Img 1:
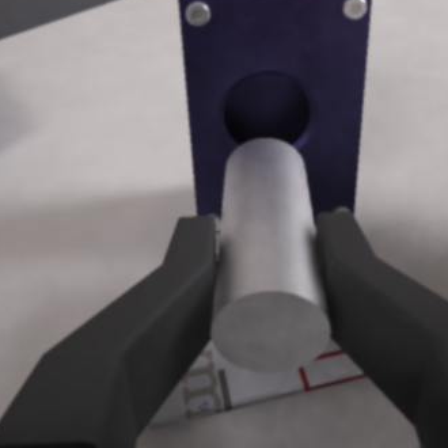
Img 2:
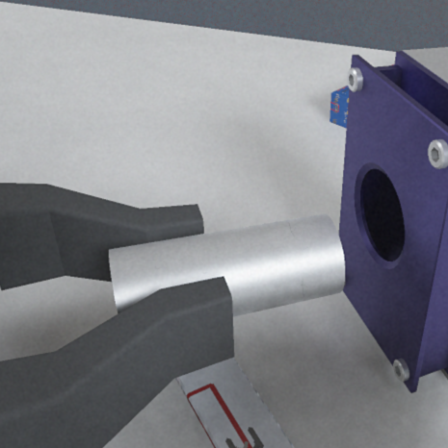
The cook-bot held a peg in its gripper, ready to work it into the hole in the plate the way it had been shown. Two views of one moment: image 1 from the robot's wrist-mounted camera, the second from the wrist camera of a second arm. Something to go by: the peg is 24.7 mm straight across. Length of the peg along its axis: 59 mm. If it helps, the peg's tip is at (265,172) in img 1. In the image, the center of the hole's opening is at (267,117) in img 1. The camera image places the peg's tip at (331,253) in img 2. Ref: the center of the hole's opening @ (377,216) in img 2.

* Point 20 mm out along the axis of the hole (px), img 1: (274,148)
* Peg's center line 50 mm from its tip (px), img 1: (269,298)
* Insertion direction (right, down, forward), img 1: [-0.09, -0.44, 0.90]
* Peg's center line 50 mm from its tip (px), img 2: (155,287)
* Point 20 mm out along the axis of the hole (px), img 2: (315,229)
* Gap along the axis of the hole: 13.6 mm
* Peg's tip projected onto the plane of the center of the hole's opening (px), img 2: (370,244)
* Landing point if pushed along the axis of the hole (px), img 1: (261,150)

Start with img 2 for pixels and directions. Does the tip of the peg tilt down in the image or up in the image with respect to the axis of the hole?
Down

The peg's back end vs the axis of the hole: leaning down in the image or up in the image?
Up

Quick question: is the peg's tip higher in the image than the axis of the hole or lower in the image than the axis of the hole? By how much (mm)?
Lower, 7.9 mm

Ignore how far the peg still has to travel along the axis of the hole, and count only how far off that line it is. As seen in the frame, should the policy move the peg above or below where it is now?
Above

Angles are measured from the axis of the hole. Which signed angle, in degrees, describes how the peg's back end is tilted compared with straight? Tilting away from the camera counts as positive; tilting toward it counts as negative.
+4°

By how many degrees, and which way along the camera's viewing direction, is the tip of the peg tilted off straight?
4° toward the camera

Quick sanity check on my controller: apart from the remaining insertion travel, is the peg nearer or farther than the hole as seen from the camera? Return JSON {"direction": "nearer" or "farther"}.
{"direction": "farther"}

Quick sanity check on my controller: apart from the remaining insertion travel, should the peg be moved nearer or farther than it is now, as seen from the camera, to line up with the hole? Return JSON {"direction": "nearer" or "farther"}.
{"direction": "nearer"}

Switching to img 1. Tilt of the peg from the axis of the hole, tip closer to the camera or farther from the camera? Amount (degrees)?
0°
